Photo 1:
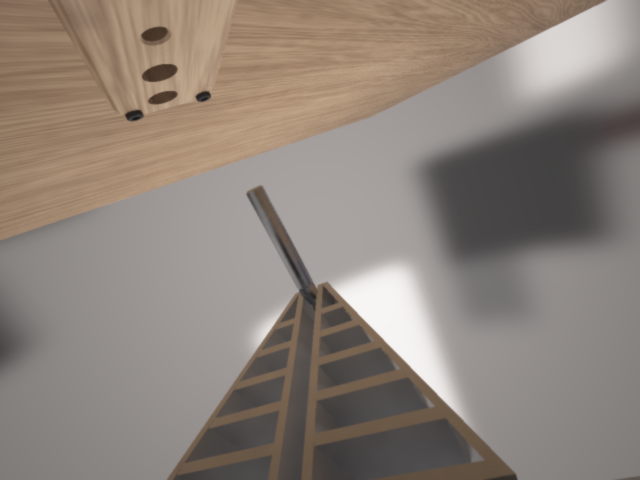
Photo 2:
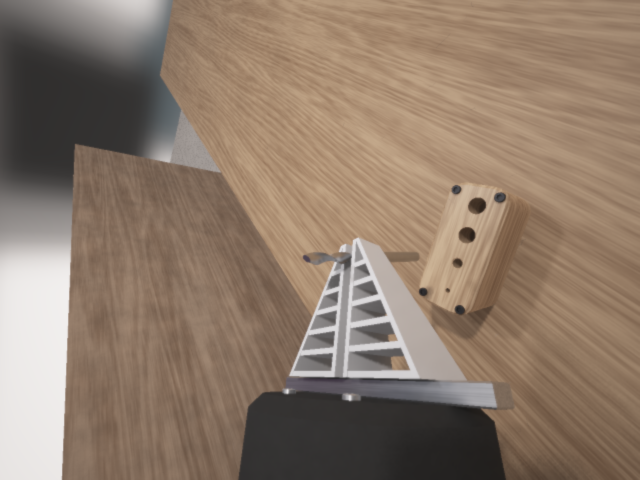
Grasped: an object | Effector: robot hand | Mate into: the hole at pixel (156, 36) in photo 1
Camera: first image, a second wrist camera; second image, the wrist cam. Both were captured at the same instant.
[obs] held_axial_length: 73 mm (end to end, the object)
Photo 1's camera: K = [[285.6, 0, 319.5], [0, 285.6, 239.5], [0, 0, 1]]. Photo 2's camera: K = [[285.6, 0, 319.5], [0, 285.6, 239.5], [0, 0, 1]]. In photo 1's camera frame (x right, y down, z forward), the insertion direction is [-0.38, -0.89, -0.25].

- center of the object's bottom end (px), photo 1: (253, 188)
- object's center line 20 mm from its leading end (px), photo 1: (286, 249)
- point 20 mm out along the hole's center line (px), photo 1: (198, 122)
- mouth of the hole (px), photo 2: (457, 263)
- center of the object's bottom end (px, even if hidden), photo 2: (415, 256)
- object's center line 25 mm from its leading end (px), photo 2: (386, 257)
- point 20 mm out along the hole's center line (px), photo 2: (442, 264)
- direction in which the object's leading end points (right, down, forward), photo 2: [0.78, 0.03, 0.62]
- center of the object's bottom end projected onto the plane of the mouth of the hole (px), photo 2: (448, 256)
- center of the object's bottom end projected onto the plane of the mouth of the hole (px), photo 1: (182, 37)
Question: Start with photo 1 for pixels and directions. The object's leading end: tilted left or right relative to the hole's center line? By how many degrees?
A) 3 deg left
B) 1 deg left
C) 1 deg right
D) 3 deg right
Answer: A
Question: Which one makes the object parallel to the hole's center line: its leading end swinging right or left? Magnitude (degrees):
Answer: 3 deg right
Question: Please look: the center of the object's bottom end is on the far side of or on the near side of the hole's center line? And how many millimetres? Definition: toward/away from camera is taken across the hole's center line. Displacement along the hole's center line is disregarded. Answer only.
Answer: 4 mm to the far side
